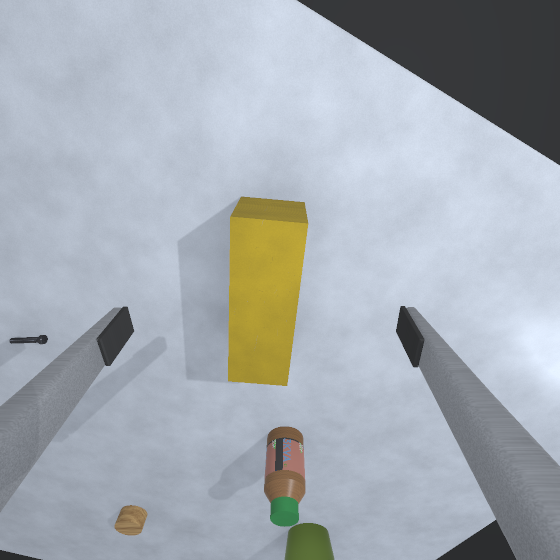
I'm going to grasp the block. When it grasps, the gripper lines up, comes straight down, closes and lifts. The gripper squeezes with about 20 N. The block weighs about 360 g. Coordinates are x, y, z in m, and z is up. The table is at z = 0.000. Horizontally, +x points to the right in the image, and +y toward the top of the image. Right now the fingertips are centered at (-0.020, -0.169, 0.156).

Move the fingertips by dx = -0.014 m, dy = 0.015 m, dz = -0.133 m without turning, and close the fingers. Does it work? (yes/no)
no
